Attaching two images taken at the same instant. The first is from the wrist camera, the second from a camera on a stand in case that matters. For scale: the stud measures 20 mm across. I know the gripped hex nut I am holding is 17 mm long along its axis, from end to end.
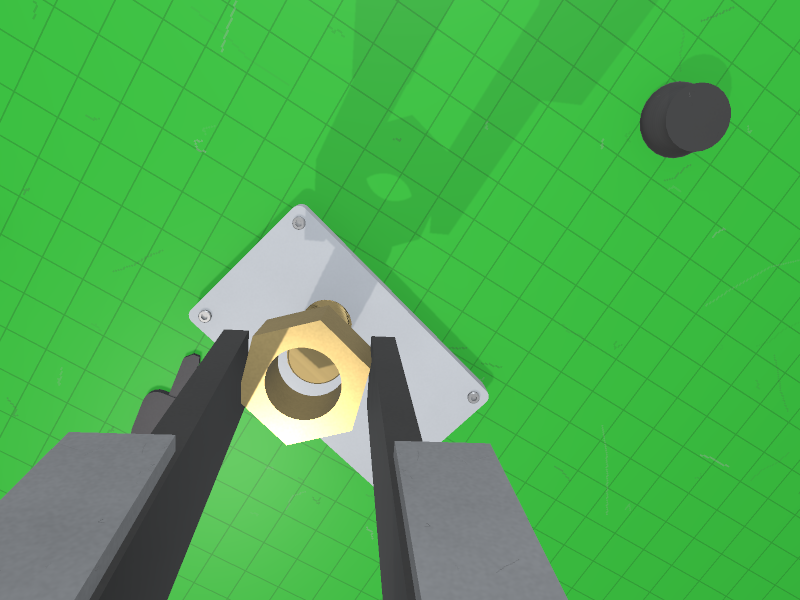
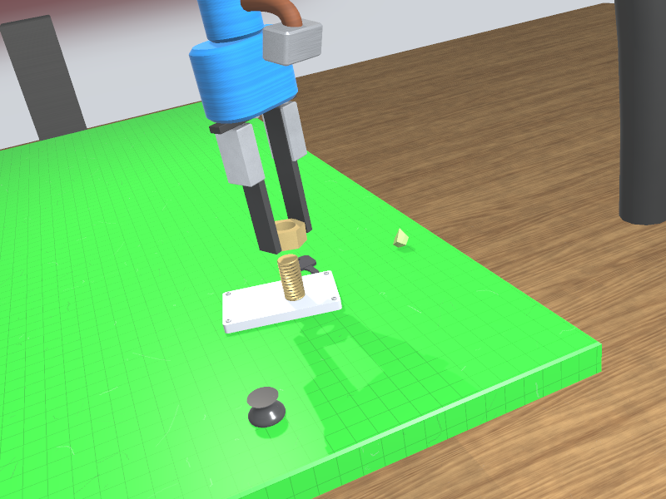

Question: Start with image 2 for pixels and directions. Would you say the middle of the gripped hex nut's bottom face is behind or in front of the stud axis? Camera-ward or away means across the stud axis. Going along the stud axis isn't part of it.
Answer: In front
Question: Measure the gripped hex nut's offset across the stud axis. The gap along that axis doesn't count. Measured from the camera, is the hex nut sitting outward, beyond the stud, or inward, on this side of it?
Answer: Inward
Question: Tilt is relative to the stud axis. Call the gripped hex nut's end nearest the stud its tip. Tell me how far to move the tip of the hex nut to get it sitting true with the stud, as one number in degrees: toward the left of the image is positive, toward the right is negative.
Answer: -2°
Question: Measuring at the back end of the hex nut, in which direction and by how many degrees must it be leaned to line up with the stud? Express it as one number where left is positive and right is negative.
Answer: +2°
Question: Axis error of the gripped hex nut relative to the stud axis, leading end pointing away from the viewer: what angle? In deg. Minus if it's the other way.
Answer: -2
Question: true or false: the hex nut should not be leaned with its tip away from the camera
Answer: false
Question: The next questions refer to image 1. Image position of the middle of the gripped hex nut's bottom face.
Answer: (312, 363)
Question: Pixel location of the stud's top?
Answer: (317, 356)
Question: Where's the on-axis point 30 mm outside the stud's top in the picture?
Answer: (307, 392)
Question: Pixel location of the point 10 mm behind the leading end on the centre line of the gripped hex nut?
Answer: (307, 375)
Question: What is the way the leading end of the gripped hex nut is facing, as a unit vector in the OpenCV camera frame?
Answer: [0.01, -0.23, 0.97]
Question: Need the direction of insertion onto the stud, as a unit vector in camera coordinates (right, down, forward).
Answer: [-0.05, -0.23, 0.97]
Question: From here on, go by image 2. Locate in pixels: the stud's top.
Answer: (287, 258)
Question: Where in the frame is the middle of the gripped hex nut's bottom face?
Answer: (286, 243)
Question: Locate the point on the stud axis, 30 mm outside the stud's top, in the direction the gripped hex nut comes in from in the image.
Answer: (281, 229)
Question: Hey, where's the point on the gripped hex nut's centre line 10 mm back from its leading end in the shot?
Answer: (285, 233)
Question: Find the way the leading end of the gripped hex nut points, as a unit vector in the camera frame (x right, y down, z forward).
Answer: [0.12, 0.91, 0.40]
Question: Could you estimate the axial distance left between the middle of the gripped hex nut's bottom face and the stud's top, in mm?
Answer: 16.4 mm
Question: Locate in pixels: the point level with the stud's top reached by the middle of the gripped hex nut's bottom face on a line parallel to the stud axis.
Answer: (290, 259)
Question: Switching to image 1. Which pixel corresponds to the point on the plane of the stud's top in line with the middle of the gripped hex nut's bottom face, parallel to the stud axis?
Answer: (317, 346)
